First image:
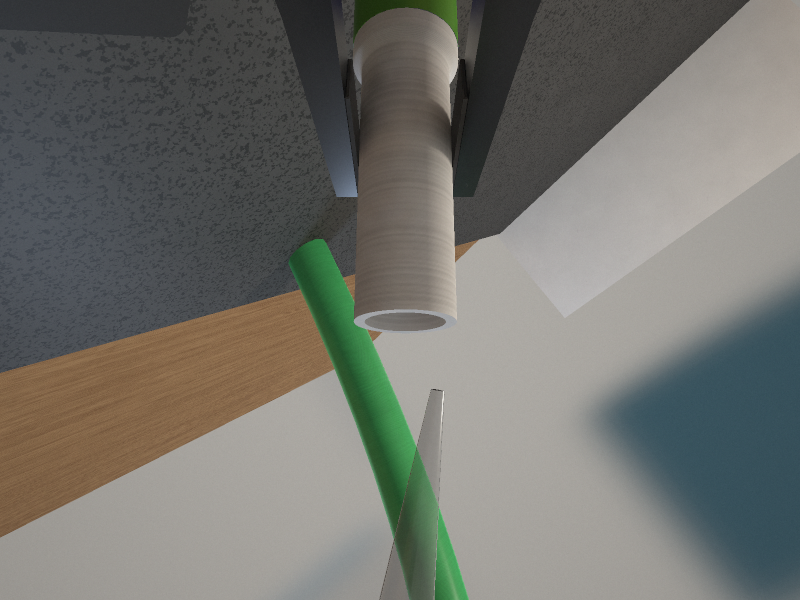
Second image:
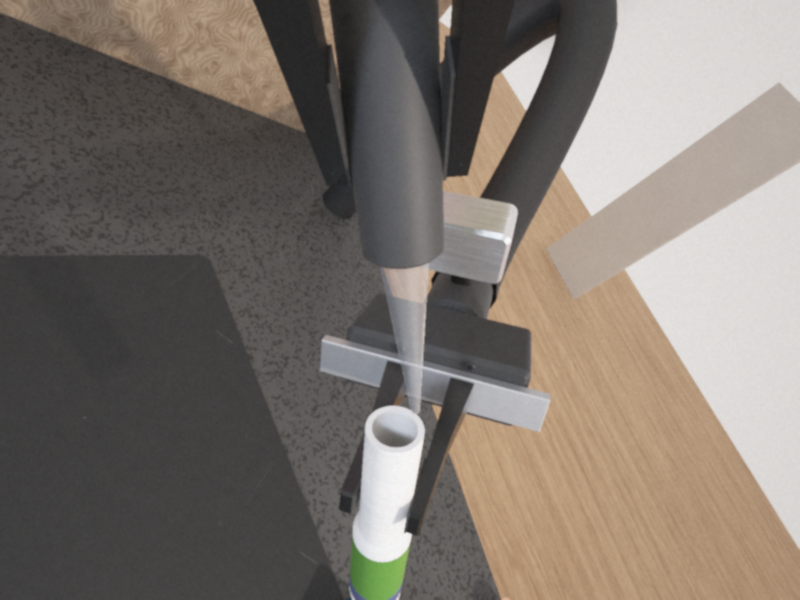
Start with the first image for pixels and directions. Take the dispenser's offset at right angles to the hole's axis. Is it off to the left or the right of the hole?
right
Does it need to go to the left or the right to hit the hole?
left
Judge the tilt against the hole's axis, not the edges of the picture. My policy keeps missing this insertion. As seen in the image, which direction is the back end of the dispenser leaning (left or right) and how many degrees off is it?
Left, 9 degrees
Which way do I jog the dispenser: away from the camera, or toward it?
toward
